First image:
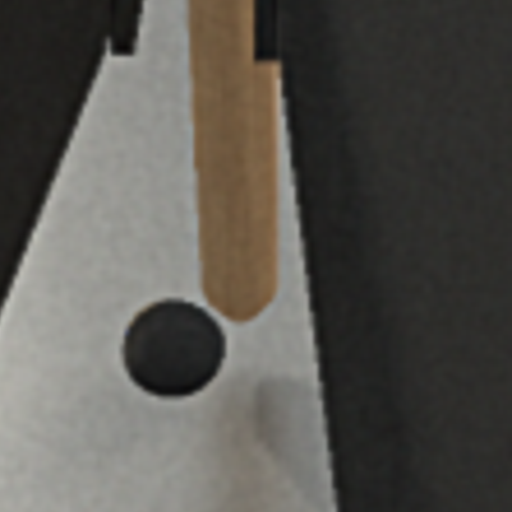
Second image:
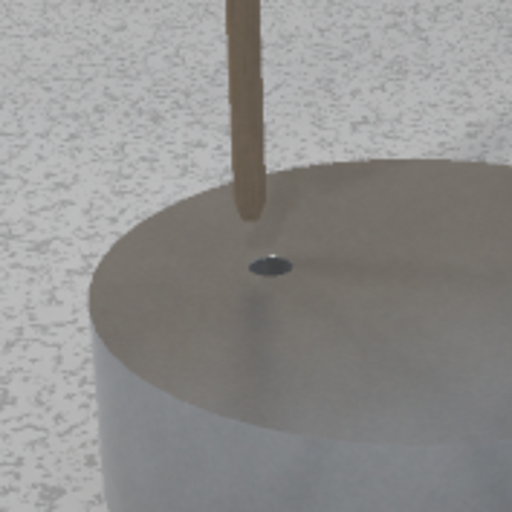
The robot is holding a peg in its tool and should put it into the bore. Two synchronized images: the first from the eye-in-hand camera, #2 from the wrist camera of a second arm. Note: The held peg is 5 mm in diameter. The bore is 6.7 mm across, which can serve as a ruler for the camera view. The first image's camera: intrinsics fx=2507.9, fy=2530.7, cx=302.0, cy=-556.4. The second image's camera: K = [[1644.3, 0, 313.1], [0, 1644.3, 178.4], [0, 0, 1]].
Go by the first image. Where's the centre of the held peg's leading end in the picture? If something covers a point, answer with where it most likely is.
(240, 302)
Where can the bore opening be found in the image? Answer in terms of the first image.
(173, 347)
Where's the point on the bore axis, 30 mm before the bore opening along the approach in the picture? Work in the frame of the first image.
(157, 107)
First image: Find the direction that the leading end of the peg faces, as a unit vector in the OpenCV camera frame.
[0.00, 0.71, 0.70]
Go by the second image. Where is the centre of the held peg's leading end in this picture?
(250, 218)
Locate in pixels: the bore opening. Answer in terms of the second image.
(271, 266)
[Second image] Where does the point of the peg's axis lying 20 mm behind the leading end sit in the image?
(245, 93)
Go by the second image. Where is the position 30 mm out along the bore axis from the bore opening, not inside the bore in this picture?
(264, 78)
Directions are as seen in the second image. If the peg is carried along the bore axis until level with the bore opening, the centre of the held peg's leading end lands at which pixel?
(252, 257)
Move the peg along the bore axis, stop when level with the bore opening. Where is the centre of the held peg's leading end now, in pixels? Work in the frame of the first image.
(241, 349)
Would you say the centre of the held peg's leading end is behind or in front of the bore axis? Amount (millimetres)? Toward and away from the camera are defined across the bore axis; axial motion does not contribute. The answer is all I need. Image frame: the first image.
0 mm
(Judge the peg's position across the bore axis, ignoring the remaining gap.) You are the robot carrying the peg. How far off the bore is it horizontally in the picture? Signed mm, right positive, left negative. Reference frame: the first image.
+5 mm
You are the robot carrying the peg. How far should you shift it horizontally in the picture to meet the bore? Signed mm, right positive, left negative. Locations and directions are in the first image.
-5 mm
